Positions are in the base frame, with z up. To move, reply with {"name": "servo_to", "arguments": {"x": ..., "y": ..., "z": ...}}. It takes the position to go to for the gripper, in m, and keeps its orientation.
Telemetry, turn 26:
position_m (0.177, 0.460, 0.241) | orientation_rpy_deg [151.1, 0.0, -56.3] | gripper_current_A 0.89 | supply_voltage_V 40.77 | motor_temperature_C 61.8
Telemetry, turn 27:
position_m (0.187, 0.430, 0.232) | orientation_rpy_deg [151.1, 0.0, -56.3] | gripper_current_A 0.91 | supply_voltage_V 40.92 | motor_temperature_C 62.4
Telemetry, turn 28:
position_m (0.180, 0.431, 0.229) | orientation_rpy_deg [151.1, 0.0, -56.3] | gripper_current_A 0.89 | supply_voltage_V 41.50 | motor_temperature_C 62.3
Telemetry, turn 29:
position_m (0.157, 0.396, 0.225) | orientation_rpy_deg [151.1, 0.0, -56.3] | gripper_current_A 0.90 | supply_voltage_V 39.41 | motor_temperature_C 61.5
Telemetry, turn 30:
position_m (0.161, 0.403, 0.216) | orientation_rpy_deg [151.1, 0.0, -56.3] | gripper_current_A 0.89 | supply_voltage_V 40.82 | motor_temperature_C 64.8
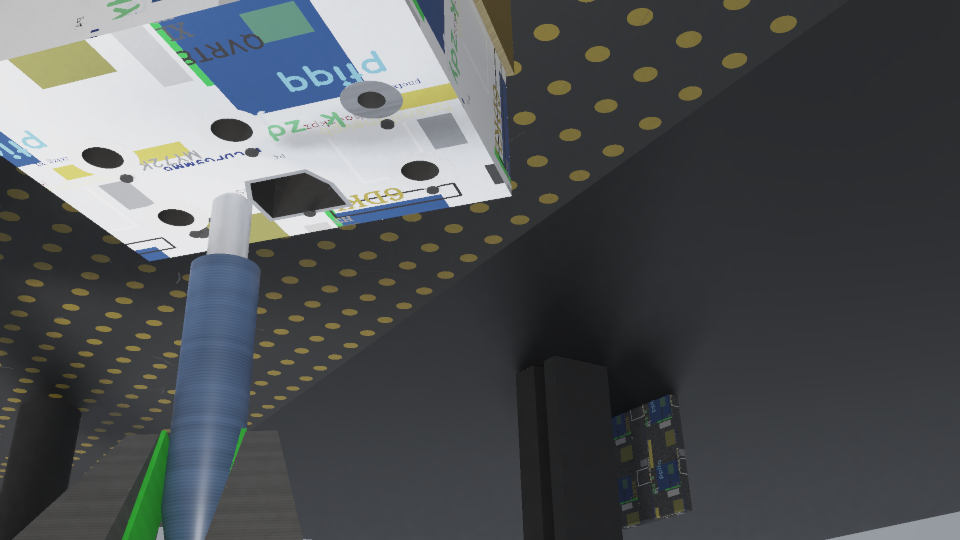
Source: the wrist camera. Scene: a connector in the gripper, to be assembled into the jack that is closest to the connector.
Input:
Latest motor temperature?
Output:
64.8 C

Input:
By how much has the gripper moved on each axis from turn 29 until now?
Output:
(0.004, 0.007, -0.009)

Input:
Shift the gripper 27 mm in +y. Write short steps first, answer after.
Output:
Now at (0.161, 0.403, 0.216)
Move by (0.000, 0.027, 0.000)
x: 0.161 + 0.000 = 0.161
y: 0.403 + 0.027 = 0.430
z: 0.216 + 0.000 = 0.216
Answer: {"name": "servo_to", "arguments": {"x": 0.161, "y": 0.430, "z": 0.216}}
